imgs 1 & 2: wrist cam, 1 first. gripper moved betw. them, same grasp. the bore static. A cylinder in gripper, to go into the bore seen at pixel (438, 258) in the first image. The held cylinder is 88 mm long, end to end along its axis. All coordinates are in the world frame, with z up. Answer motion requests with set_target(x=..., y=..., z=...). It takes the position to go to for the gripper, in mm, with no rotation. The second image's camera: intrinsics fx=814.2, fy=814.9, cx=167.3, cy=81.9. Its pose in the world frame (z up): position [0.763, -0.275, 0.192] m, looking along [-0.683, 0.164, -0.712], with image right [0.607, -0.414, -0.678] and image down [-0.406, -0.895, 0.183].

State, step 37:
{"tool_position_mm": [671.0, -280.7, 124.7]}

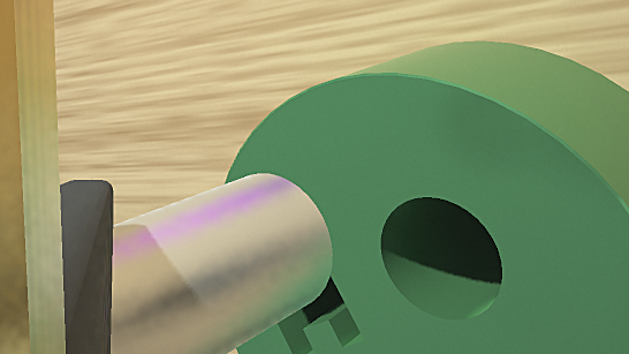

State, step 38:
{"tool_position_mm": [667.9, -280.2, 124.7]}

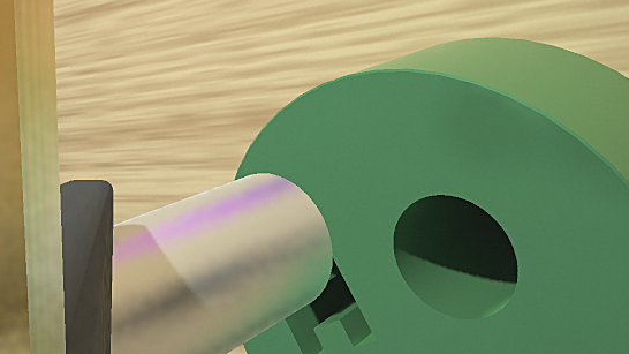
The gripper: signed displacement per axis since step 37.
[-3.1, 0.5, 0.0]
